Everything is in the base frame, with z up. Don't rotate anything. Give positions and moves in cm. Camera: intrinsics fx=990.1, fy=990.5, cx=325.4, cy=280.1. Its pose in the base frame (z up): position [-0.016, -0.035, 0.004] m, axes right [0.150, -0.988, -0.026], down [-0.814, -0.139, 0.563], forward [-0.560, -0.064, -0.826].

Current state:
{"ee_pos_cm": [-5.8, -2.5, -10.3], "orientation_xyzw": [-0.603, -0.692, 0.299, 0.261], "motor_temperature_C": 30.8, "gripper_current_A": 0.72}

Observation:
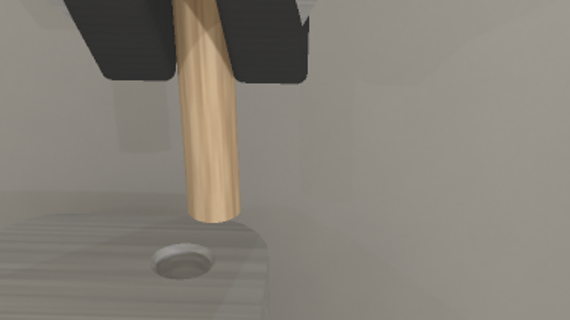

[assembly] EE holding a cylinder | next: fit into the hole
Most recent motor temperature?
30.8 C

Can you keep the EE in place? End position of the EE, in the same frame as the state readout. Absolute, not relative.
[-5.8, -2.5, -10.3]
